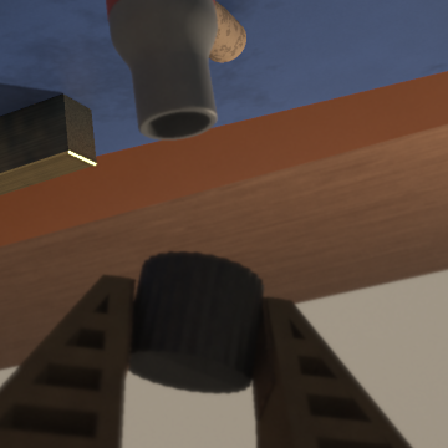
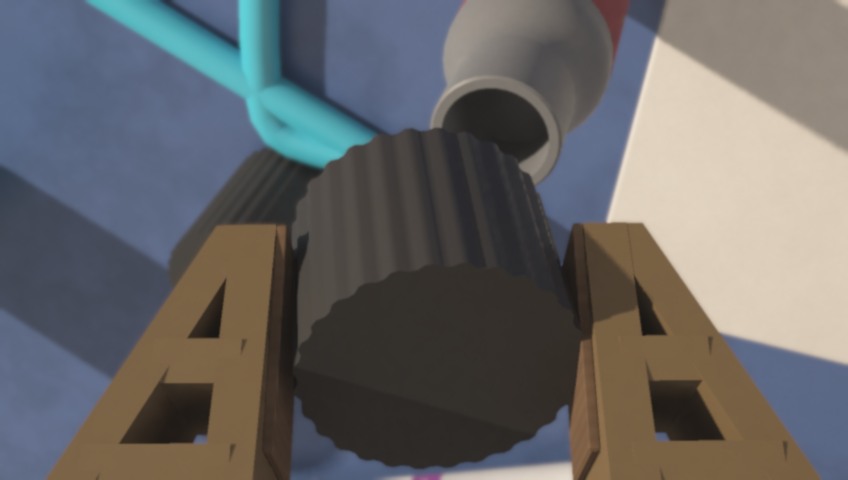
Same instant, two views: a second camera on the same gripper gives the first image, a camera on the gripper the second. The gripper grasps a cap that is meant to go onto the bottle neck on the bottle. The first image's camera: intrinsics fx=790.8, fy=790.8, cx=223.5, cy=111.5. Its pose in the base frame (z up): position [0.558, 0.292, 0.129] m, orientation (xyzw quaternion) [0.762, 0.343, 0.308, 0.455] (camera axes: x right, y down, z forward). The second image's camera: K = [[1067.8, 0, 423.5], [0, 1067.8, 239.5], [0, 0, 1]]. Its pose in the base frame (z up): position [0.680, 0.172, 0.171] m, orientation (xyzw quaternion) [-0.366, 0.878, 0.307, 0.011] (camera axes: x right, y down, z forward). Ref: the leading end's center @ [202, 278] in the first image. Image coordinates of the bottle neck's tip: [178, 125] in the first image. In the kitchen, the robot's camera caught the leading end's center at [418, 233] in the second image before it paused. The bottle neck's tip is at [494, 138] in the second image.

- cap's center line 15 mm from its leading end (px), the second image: [439, 369]
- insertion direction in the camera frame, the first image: [-0.16, -0.90, 0.40]
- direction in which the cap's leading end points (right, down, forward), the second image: [-0.10, -0.63, 0.77]
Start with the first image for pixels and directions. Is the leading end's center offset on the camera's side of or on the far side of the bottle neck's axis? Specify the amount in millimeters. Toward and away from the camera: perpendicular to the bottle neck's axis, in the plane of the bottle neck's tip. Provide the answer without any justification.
far side, 4.5 mm
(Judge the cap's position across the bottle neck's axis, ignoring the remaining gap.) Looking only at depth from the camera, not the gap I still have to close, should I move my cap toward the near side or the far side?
Toward the near side.
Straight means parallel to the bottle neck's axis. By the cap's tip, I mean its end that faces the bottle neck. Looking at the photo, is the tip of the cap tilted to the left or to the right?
To the right.
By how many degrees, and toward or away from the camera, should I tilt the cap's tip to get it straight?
11 degrees, toward the camera.
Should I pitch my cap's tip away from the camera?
No.
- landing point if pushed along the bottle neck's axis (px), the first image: [181, 134]
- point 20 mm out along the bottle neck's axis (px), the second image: [450, 244]
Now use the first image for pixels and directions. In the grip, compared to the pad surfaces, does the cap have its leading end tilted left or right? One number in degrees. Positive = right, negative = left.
6
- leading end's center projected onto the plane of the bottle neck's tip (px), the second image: [482, 98]
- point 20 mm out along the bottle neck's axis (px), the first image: [195, 238]
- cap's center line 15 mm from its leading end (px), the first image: [186, 370]
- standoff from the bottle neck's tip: 25.5 mm
